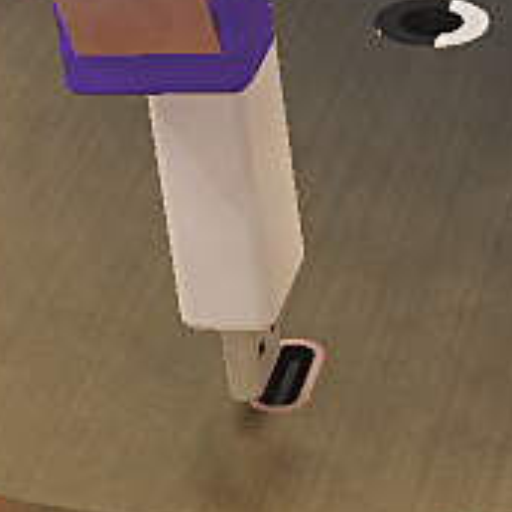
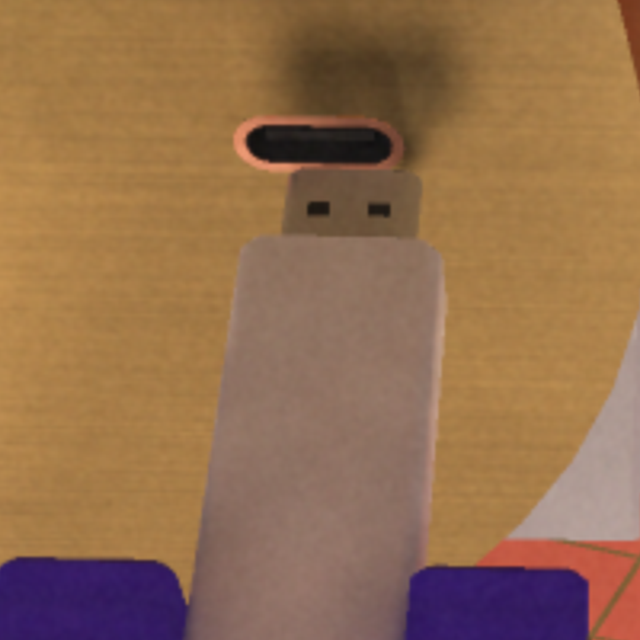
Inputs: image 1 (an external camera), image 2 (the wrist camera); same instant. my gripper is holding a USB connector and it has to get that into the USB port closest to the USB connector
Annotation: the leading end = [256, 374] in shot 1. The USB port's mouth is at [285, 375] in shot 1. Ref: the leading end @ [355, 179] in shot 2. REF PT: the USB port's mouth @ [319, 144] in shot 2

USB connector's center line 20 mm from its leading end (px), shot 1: [222, 134]
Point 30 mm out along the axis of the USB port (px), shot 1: [274, 15]
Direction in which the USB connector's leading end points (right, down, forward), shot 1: [0.14, 0.93, 0.33]
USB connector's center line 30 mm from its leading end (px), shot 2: [307, 614]
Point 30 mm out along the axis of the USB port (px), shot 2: [259, 546]
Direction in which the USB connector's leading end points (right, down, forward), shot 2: [0.02, -0.83, 0.55]
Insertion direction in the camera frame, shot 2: [0.02, -0.77, 0.63]
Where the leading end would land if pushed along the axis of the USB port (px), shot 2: [357, 165]
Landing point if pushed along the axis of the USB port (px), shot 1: [256, 388]

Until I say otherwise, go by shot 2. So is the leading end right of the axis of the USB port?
Yes

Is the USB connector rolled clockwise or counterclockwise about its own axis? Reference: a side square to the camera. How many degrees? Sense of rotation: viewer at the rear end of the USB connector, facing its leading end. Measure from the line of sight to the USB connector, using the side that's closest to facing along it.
Counterclockwise, 9°

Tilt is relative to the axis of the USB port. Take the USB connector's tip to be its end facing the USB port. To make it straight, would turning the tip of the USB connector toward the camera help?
No

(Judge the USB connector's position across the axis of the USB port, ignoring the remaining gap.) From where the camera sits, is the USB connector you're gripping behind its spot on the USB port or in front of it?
Behind

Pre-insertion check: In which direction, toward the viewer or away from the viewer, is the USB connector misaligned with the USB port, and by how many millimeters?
Away from the viewer, 1.3 mm
